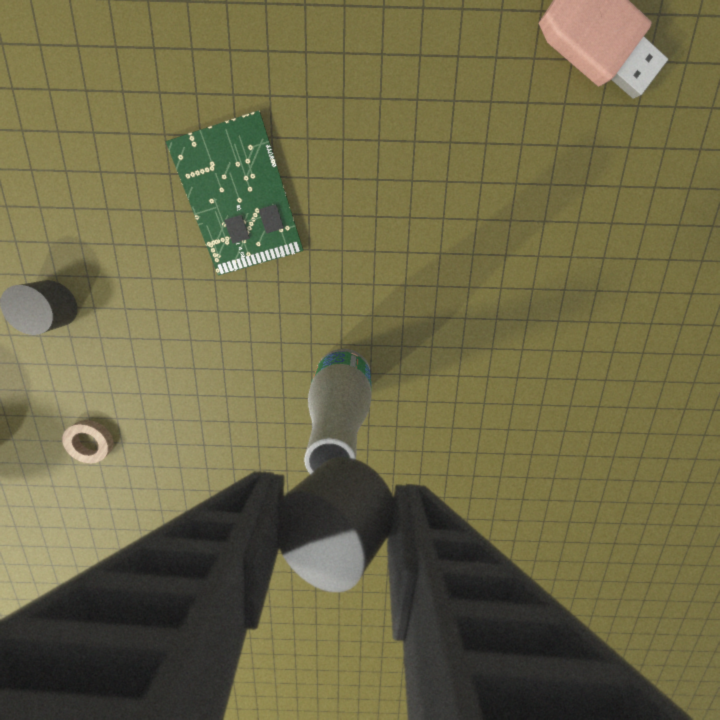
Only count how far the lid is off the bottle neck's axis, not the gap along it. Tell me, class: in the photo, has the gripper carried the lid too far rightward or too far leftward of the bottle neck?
It has carried it too far rightward.
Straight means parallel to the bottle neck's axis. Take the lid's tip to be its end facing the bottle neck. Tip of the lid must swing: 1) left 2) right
1
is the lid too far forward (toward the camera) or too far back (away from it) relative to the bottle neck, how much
too far forward, 9.3 mm
